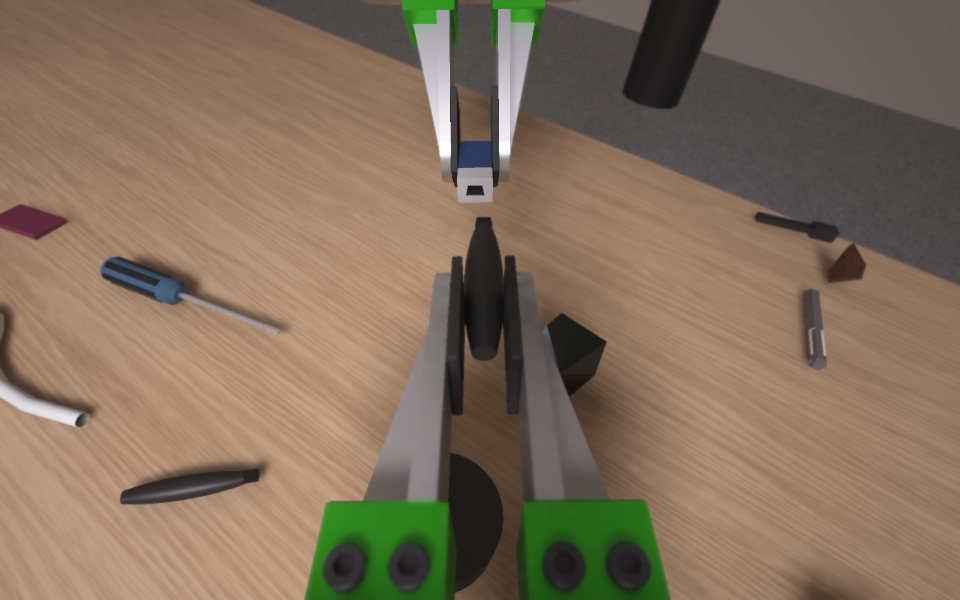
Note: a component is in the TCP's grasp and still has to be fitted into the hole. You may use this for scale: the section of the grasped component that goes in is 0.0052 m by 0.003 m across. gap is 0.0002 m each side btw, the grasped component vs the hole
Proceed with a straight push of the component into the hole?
No. Swing the component's back end 3 degrees to the far side, pivoting on its tip. Move the component 3 mm left and 1 mm to the far side. Then guide it straight in.
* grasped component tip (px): [483, 221]
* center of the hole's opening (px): [475, 190]
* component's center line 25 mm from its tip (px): [483, 276]
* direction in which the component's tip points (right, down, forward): [0.00, -0.68, 0.73]
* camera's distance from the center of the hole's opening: 15.2 cm
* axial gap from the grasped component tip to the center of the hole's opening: 18 mm
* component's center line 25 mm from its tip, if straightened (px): [484, 280]
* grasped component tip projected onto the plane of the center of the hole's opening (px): [483, 187]
